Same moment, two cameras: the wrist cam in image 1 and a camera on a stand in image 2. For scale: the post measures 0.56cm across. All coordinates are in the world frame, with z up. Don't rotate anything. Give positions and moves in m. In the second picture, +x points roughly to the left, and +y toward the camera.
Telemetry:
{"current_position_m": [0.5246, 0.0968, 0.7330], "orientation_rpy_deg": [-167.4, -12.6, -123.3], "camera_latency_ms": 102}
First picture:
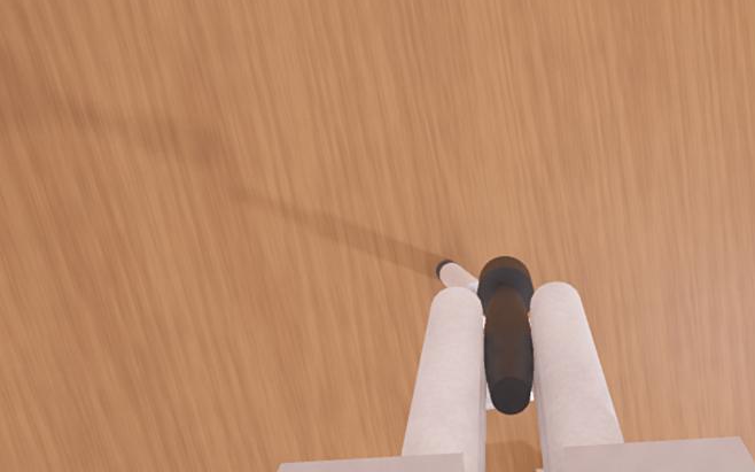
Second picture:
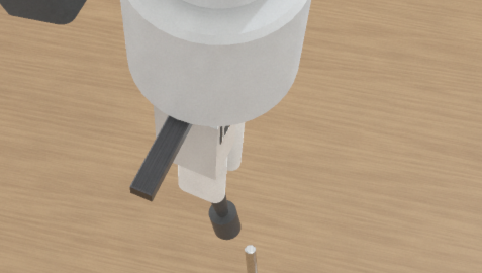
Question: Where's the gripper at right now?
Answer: [0.5246, 0.0968, 0.7330]
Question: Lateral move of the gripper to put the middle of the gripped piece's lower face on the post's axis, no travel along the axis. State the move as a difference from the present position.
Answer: [-0.0099, 0.0065, 0.0000]
